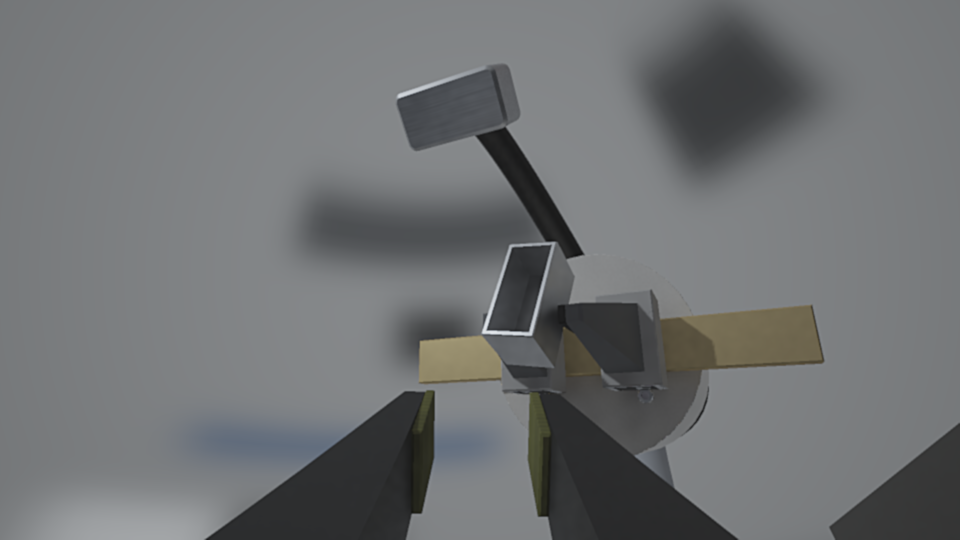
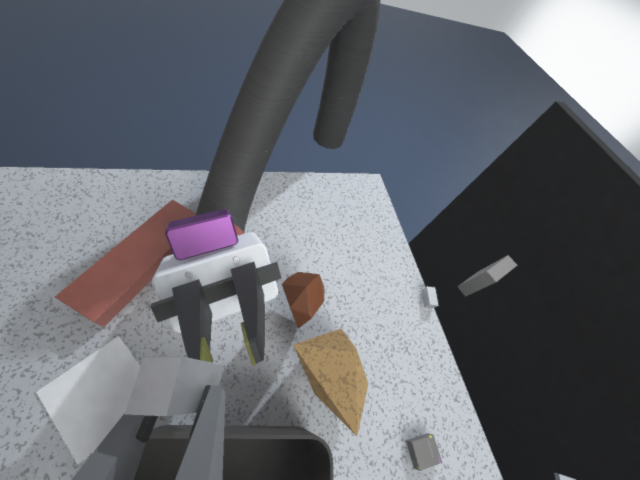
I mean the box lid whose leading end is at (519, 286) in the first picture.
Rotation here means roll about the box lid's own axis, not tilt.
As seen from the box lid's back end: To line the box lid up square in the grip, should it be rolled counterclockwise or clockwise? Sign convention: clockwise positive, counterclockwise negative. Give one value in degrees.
8.9

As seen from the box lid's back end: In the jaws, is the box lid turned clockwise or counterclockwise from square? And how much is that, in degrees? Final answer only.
8.9° counterclockwise
